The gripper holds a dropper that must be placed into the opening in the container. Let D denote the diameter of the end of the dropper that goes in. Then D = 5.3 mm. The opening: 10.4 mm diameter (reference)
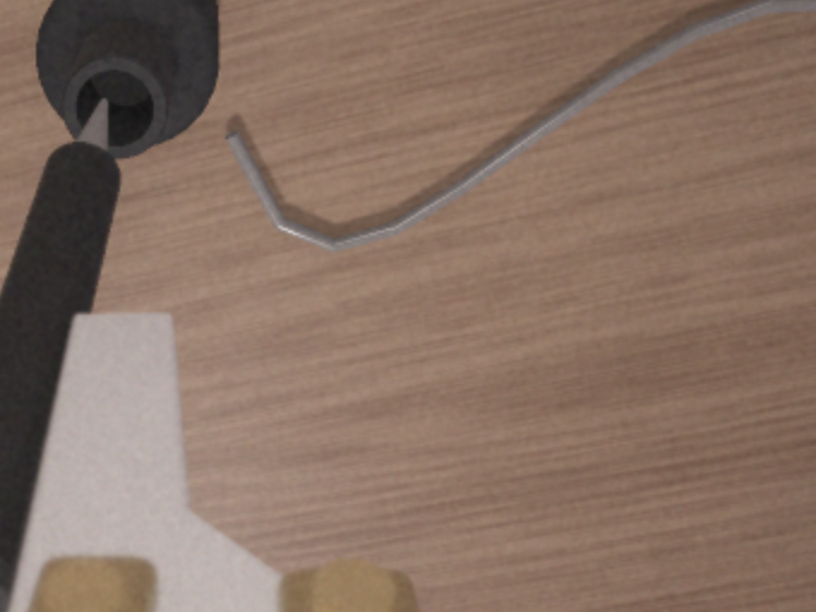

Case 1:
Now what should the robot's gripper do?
Tilt the dropper's rear end 9 deg closer to the camera, pivoting on its tip. Then push it straight in.
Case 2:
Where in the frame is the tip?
(104, 102)
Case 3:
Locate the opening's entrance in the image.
(114, 108)
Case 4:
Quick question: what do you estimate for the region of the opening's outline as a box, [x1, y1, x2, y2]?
[75, 69, 153, 146]
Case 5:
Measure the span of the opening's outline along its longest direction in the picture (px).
79
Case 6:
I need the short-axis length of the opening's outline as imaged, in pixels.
75
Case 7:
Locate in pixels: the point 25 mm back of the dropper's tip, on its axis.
(75, 201)
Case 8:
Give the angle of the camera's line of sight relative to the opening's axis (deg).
18
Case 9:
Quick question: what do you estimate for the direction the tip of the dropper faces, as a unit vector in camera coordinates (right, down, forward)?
[0.08, -0.61, 0.79]
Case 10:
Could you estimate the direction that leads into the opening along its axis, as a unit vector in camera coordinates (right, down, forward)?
[0.04, -0.49, 0.87]
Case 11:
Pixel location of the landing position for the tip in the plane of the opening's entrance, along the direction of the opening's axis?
(106, 94)
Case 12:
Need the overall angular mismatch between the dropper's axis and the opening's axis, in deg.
9
